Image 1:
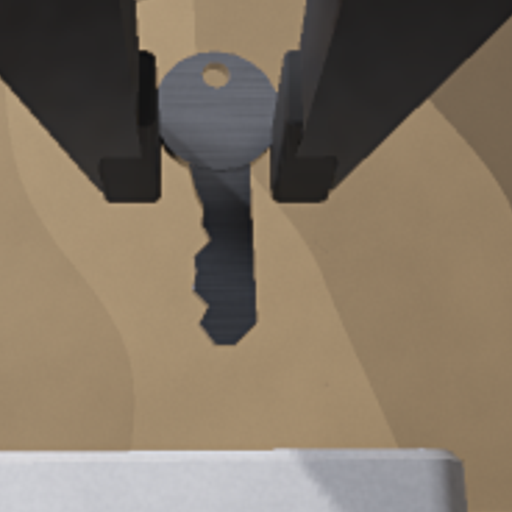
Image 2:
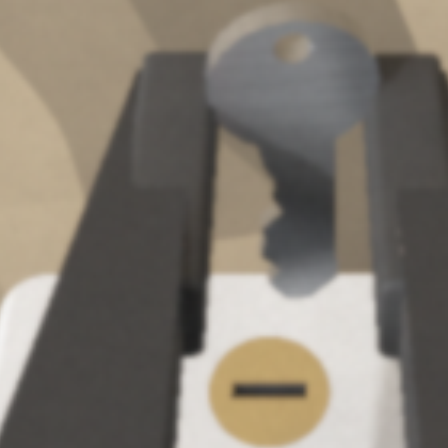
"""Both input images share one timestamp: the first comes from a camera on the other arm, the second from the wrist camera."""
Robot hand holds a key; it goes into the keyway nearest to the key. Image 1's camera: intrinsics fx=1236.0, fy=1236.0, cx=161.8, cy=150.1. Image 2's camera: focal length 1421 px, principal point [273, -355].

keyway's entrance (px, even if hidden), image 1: [200, 462]
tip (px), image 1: [224, 345]
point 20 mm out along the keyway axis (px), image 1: [197, 312]
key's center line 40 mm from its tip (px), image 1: [214, 74]
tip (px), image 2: [298, 291]
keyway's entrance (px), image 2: [269, 390]
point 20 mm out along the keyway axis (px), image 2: [266, 275]
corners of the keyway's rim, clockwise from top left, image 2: [231, 382], [307, 382], [307, 398], [231, 398]
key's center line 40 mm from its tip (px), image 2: [290, 34]
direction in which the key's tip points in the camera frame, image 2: [0.03, 0.88, 0.47]
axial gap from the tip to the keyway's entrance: 16 mm
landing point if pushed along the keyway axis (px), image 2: [298, 380]
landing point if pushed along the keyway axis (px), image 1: [227, 463]
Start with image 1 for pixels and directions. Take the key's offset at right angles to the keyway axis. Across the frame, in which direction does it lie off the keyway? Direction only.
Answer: right
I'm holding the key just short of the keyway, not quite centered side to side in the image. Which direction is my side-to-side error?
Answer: Rightward.
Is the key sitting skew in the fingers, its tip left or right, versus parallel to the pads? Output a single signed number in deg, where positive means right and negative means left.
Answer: 1.3
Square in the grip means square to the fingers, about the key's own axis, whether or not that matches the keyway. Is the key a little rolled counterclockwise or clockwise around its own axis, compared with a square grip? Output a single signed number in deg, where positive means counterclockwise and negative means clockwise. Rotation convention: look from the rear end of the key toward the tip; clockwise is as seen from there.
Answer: 5.6
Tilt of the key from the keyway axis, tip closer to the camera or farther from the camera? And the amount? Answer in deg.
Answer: farther, 1.2°
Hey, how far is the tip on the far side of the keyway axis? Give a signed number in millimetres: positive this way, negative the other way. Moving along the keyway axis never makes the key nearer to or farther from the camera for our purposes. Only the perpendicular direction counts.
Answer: 1
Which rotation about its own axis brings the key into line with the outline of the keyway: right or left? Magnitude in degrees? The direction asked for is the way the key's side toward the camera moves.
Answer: left, 5.6°
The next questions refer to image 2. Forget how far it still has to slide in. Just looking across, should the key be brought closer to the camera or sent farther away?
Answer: closer
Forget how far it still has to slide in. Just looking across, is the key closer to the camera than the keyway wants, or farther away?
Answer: farther away
